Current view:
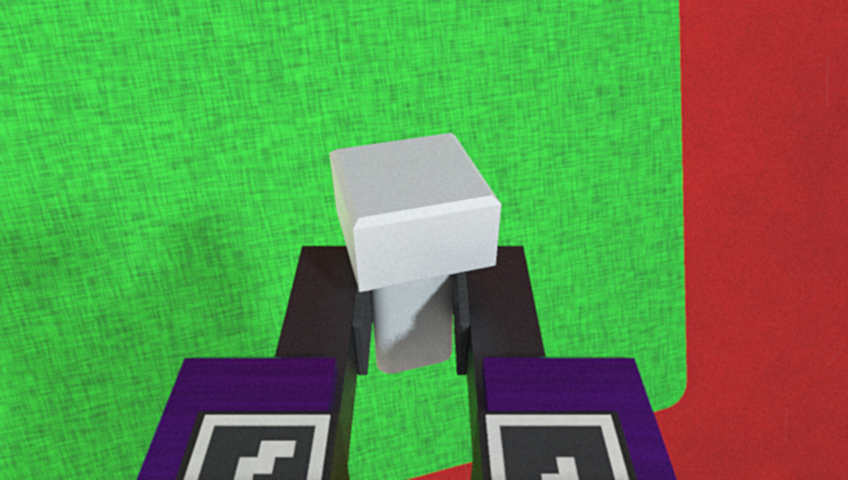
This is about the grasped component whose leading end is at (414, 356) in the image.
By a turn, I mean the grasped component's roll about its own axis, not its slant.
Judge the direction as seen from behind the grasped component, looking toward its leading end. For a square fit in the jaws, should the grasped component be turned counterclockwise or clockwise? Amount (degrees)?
clockwise, 16 degrees
